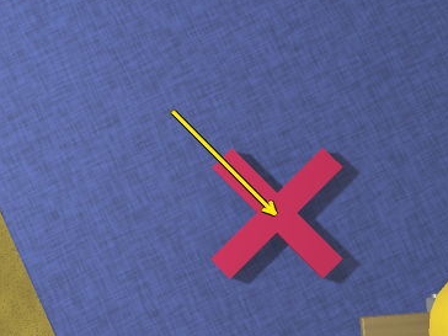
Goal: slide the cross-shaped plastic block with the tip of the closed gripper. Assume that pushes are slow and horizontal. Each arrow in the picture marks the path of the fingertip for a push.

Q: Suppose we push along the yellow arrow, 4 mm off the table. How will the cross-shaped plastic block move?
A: It slides along with almost no turn.
